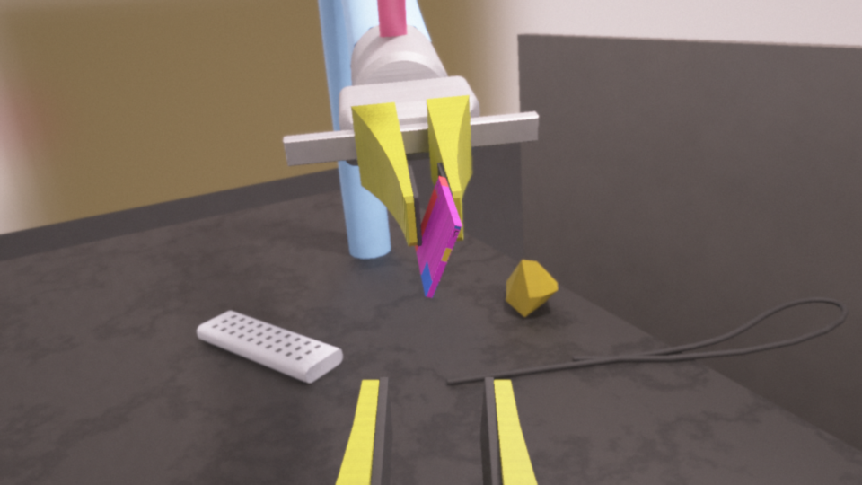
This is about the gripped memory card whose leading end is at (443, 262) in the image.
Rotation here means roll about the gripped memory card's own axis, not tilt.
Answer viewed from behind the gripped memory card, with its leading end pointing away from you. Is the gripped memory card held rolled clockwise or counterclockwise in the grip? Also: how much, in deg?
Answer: counterclockwise, 23 degrees
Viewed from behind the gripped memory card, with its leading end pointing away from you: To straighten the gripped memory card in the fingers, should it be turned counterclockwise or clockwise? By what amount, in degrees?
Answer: clockwise, 23 degrees
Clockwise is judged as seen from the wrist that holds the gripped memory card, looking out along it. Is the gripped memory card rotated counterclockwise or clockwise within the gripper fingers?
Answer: counterclockwise
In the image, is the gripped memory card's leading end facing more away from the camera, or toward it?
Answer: toward
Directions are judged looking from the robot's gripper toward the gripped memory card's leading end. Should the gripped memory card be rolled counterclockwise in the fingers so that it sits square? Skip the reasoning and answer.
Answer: no
